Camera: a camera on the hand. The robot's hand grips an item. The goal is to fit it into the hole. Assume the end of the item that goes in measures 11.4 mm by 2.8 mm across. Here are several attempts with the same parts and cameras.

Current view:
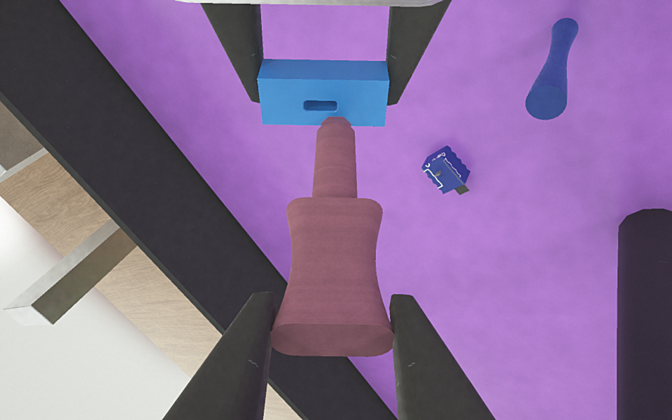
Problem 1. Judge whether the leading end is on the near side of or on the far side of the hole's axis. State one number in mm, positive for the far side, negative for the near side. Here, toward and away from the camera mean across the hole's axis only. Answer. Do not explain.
+4.2
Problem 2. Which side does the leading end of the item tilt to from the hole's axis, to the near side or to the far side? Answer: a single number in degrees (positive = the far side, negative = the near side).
0
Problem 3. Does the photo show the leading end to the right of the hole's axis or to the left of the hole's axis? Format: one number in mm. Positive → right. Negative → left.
+6.2

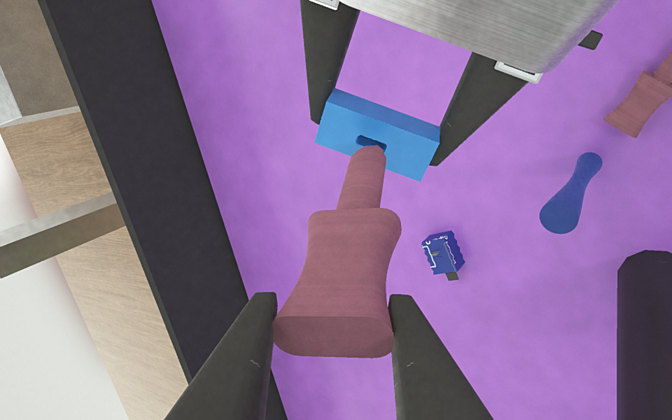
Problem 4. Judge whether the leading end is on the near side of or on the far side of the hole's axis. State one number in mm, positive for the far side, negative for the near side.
-1.6
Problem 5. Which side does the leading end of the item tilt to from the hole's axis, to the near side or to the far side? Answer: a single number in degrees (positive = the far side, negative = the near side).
0
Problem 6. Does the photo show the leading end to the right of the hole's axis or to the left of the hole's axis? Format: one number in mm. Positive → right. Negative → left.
0.0

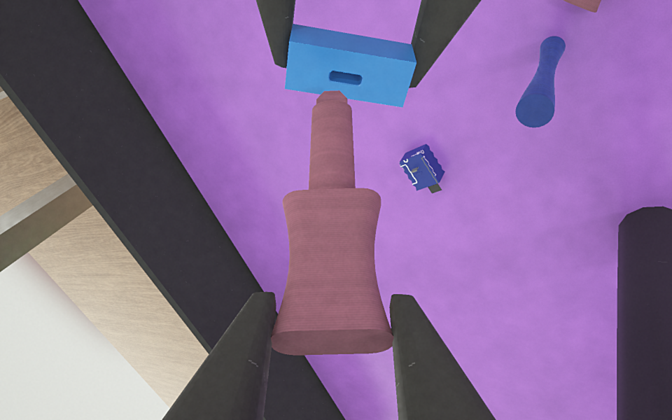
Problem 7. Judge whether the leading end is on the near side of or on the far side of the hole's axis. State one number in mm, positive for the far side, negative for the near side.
-0.6
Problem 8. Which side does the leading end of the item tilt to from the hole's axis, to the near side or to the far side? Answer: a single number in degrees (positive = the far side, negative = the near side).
-7
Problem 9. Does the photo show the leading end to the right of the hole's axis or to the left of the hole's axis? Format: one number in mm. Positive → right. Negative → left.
-5.2

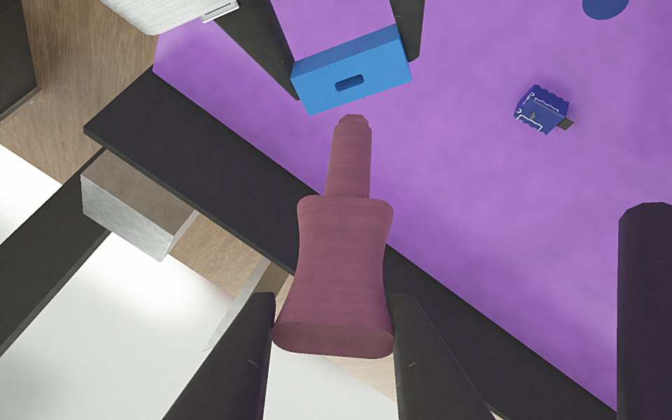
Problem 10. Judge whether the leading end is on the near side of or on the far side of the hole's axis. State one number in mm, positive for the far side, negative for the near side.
-0.4
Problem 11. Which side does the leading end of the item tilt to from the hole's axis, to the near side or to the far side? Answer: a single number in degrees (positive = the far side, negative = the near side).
0
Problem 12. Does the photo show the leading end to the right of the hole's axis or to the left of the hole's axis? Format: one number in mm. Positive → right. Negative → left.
+2.3

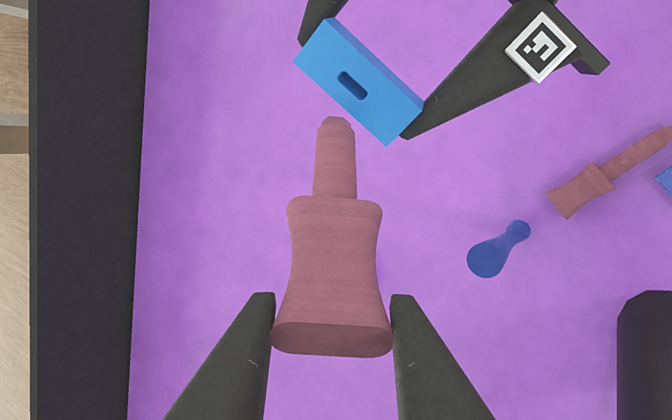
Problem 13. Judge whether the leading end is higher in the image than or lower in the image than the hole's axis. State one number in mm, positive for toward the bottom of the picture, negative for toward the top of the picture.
+12.2
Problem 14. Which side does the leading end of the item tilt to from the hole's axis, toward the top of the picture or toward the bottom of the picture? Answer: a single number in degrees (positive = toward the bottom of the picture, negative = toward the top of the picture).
-17
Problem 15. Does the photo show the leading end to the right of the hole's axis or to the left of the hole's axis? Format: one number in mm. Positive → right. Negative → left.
-6.1

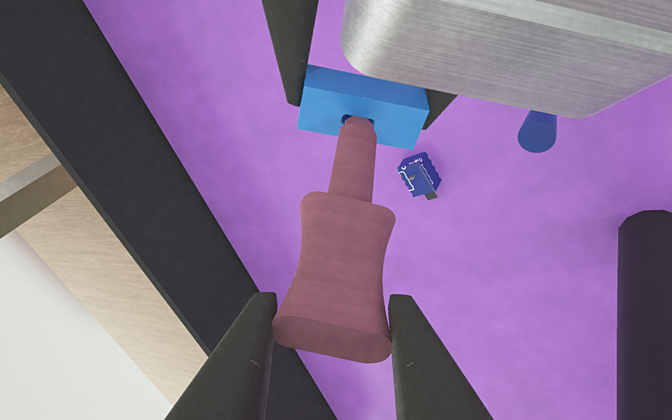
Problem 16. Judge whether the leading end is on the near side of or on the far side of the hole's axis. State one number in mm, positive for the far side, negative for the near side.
-2.2
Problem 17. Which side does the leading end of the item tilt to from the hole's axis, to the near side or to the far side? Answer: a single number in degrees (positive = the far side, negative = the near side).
+3
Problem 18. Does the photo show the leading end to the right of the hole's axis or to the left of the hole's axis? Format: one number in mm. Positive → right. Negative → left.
+0.9

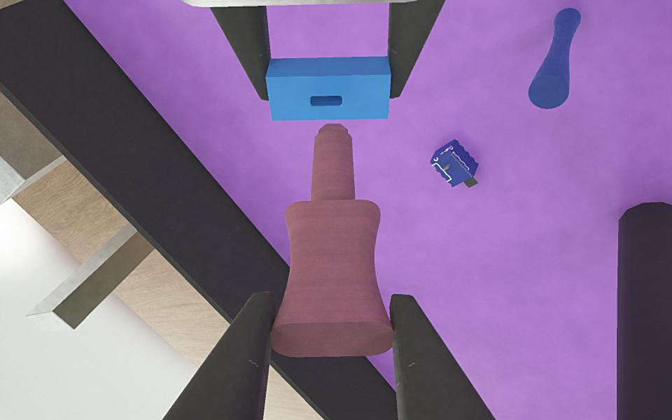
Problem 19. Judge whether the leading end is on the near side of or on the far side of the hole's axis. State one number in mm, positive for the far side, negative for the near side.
+4.4
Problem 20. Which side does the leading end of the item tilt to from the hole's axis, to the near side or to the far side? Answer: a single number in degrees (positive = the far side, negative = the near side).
+2
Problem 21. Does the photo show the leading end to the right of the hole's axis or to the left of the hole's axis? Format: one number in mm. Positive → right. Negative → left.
+3.1
